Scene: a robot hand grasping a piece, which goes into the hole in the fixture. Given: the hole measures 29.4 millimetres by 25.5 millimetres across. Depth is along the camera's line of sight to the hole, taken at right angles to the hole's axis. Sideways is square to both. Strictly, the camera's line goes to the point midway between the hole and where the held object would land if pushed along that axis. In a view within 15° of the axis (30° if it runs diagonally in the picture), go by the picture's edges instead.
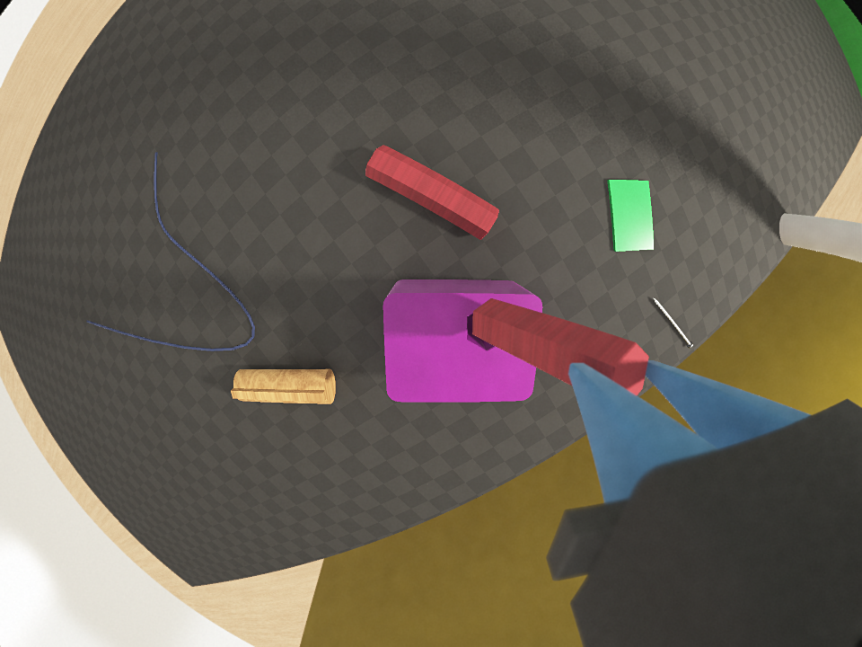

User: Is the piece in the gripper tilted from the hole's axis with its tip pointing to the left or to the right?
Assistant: left

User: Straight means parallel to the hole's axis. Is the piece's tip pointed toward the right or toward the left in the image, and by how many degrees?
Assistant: Toward the left, 19.6°

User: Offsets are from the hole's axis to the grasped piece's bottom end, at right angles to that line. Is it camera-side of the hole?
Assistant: Yes.

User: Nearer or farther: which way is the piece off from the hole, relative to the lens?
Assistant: Nearer

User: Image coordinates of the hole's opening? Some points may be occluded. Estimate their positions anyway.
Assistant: [487, 328]

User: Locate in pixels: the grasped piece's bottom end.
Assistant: [489, 320]

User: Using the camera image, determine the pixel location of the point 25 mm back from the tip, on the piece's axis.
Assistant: [515, 331]

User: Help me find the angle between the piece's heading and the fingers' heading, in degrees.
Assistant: 22.0

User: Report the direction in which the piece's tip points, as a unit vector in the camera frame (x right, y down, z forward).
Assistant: [-0.36, -0.23, 0.90]

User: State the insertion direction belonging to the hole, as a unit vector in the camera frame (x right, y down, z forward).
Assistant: [0.01, -0.29, 0.96]

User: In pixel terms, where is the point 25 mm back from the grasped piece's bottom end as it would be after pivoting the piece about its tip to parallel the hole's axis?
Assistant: [498, 334]

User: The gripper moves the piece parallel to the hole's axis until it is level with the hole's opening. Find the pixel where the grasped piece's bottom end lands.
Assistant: [486, 315]

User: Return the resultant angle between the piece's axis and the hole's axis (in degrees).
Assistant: 22.0
